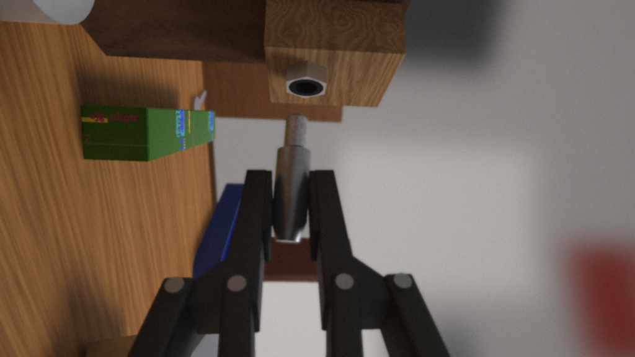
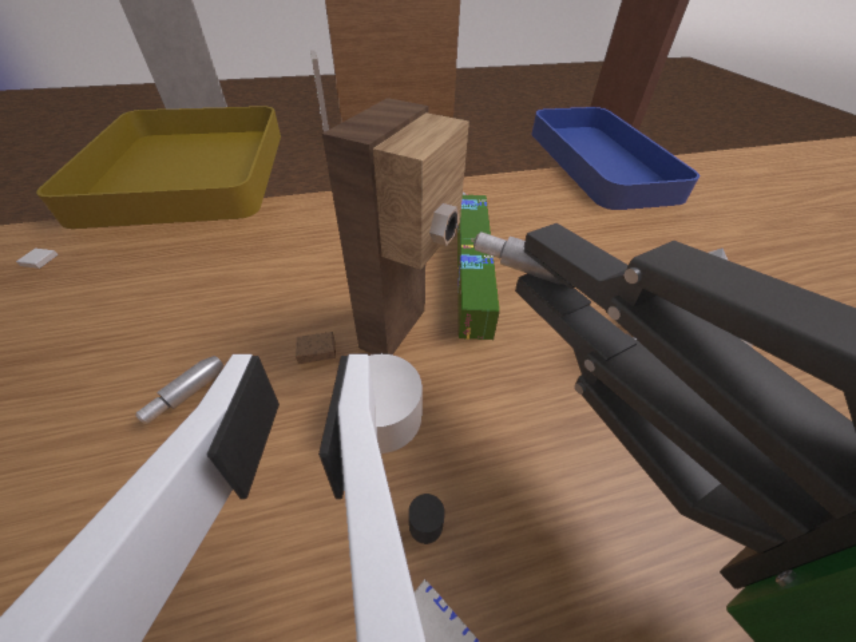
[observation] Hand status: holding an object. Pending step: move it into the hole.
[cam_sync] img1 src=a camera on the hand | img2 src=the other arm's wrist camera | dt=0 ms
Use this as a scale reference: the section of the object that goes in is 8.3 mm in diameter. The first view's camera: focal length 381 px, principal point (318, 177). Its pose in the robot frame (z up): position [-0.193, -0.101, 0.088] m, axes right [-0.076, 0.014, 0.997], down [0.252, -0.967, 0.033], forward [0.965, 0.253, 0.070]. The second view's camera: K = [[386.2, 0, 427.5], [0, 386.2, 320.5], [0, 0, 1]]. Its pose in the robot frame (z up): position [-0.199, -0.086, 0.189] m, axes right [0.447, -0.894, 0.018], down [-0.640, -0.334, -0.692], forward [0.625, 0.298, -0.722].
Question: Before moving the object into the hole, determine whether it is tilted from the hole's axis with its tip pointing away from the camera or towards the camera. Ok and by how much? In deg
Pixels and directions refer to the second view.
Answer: towards, 1 degree
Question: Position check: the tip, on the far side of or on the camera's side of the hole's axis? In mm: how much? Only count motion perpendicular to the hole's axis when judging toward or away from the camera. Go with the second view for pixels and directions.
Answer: far side, 1.4 mm
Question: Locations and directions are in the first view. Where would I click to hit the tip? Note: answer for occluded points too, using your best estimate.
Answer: (297, 116)
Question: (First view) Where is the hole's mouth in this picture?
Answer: (306, 88)
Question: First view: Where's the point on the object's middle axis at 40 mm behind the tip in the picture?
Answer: (289, 221)
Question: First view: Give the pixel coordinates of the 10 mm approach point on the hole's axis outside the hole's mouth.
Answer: (305, 111)
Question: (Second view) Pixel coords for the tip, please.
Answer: (475, 240)
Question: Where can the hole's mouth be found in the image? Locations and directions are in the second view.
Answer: (451, 226)
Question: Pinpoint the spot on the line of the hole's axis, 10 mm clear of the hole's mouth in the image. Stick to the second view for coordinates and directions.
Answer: (472, 232)
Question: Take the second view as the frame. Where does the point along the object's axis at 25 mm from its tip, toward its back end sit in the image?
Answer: (530, 258)
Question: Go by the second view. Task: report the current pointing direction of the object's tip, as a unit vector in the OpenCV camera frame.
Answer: [-0.89, -0.36, 0.27]
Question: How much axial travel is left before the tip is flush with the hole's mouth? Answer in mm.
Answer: 12.3 mm
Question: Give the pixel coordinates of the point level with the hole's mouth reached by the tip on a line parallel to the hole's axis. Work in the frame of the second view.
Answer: (450, 233)
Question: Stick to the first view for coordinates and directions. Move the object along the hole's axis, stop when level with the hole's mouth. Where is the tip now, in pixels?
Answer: (298, 87)
